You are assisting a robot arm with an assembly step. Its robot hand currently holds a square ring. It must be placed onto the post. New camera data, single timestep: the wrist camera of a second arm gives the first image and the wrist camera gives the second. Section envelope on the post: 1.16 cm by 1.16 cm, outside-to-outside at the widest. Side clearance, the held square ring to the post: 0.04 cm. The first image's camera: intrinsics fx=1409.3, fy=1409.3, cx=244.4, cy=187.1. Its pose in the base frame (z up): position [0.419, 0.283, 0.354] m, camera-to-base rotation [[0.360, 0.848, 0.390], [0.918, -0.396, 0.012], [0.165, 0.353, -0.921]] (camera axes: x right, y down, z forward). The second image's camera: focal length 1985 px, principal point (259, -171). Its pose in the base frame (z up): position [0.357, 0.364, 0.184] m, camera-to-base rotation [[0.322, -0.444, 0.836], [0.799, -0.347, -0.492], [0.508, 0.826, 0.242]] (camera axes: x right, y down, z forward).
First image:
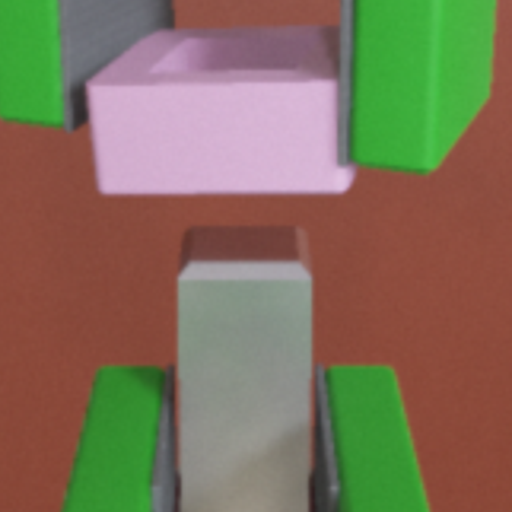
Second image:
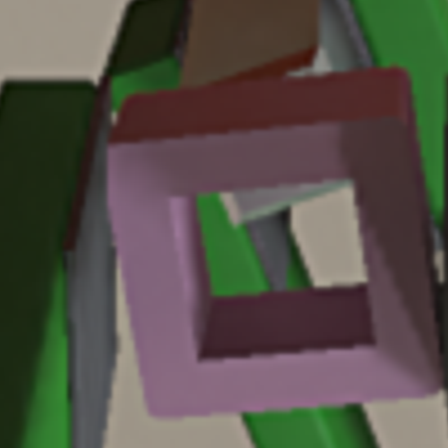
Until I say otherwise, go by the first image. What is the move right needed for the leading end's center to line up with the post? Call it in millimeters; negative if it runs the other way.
-0.1

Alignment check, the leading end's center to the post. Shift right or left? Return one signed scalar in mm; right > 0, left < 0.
-0.1

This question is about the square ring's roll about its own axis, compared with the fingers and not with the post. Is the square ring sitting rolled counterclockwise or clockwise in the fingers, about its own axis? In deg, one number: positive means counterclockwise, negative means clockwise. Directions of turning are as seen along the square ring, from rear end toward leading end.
+9

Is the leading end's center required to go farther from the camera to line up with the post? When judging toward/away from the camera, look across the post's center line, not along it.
Yes

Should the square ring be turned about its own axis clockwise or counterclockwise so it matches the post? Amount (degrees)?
12° counterclockwise
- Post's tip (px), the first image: (244, 243)
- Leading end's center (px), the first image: (245, 156)
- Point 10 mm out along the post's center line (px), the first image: (244, 135)
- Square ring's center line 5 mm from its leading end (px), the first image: (241, 100)
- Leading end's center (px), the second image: (284, 211)
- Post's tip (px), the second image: (276, 141)
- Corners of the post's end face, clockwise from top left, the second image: (195, 107), (312, 66), (356, 175), (241, 215)
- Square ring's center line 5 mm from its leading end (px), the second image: (278, 244)
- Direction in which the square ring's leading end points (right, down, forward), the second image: [0.10, -0.27, 0.96]
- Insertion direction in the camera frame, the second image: [0.02, -0.25, 0.97]
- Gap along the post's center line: 8.7 mm
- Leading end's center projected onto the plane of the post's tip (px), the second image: (286, 161)
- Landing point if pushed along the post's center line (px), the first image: (245, 250)
